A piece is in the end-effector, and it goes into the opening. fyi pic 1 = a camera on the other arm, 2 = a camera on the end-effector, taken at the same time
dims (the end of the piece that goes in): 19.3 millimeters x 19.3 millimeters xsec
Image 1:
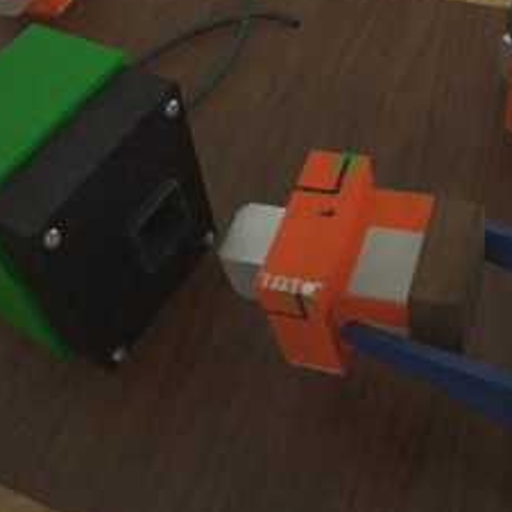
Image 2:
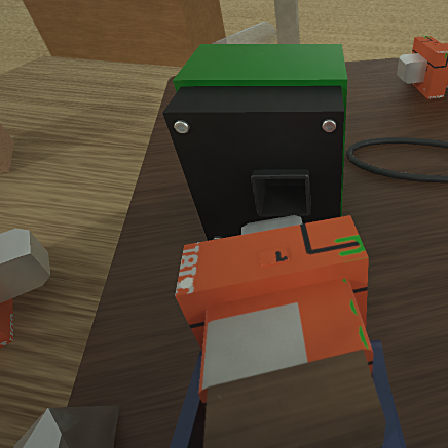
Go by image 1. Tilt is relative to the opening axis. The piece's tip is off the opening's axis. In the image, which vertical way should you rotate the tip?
Up
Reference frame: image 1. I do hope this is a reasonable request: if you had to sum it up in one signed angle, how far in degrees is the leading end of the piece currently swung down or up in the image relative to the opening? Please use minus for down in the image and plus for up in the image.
-12°
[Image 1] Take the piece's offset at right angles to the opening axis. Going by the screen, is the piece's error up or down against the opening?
The error is up on the screen.
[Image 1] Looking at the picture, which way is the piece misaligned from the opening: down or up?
Up
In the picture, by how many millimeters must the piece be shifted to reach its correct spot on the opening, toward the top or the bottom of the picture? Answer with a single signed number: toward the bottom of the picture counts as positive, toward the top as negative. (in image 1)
+3 mm
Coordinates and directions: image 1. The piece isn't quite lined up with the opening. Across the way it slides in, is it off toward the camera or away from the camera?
toward
